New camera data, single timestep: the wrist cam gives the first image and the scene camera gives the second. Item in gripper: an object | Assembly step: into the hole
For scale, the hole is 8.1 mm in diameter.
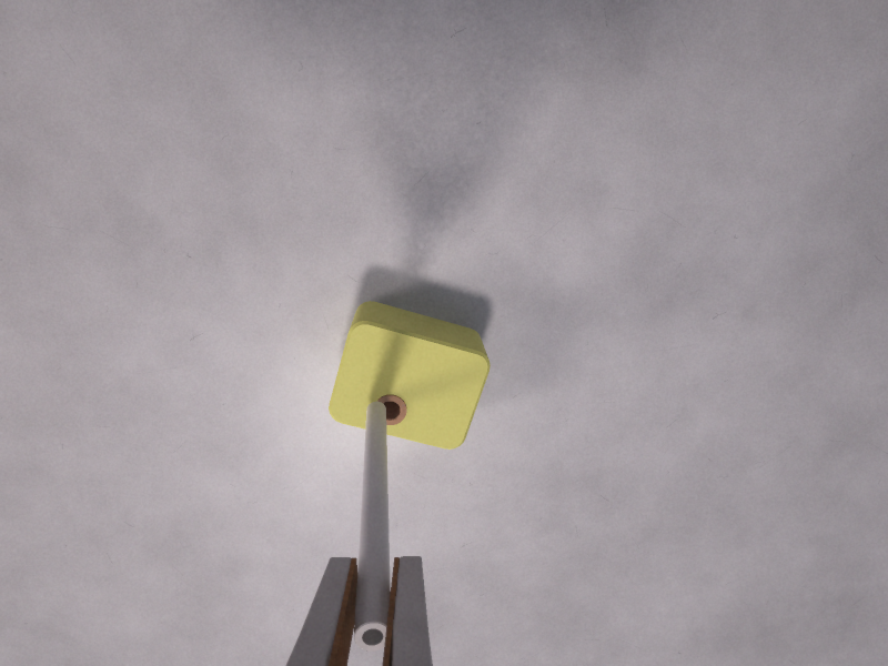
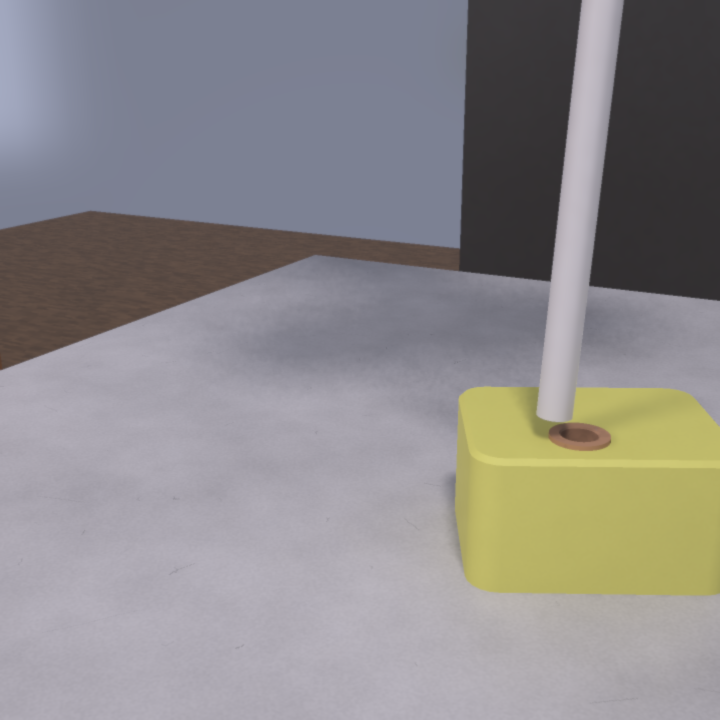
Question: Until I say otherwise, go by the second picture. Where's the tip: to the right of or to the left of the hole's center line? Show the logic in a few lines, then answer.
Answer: Tip at x=554, y=415, hole at x=579, y=434
Gap along the axis ≈ 4.0 mm
Pushed straight in, it lands at x=553, y=432
Its miss has a component of 26.6 px to the left
Scale that way ≈ 4.73 px/mm
Offset = 26.6 / 4.73 = 5.6 mm
=> Left

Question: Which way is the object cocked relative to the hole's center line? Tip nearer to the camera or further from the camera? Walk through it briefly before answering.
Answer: If it were straight, the object would be seen about 69° from end-on
It's seen about 71° from end-on
Its rear end leans 71 - 69 = 2° further from the camera, so its tip points nearer to the camera
=> Nearer

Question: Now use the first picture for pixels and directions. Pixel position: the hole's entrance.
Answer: x=390, y=410

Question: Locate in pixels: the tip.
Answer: x=376, y=410

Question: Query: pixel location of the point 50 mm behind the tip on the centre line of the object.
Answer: x=375, y=479

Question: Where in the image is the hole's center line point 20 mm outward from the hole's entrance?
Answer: x=388, y=434

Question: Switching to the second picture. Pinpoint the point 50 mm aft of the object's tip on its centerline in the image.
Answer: x=581, y=181

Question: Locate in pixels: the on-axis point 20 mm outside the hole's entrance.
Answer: x=586, y=346

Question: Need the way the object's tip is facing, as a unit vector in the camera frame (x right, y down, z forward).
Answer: [-0.05, 0.96, 0.29]

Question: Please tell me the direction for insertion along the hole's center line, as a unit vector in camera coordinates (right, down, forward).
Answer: [0.00, 0.95, 0.32]

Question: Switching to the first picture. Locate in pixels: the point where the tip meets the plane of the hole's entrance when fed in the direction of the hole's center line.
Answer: x=377, y=405
